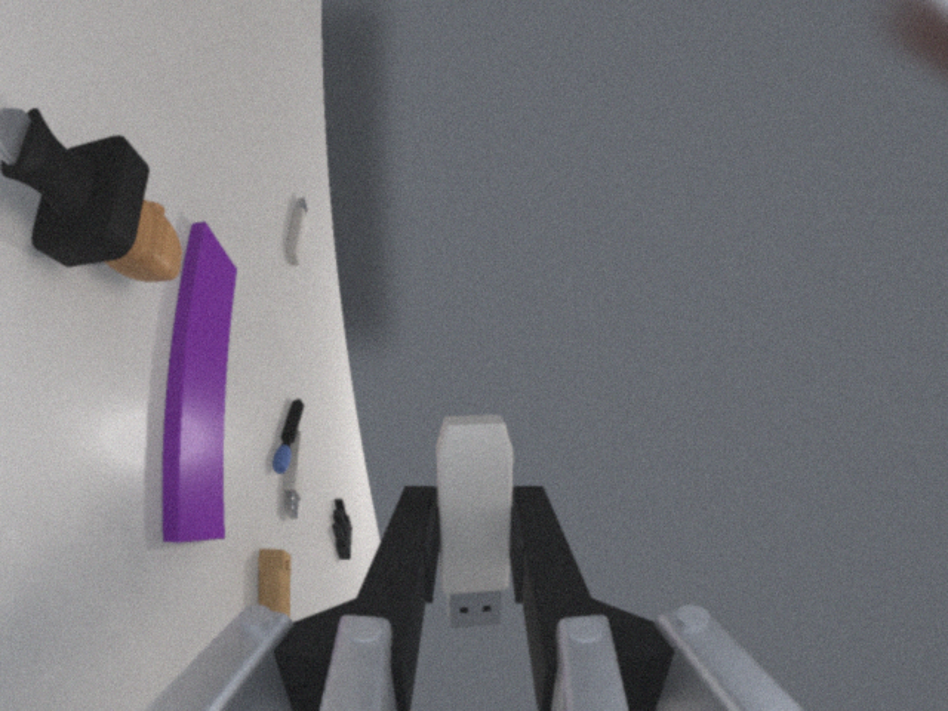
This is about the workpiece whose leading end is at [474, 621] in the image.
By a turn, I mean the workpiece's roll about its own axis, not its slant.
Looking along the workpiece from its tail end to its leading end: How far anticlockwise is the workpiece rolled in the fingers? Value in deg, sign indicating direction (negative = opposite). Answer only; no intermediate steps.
7

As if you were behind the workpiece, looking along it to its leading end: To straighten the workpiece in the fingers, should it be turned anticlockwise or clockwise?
clockwise

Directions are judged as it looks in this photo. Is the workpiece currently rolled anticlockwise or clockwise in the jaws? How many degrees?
7° anticlockwise
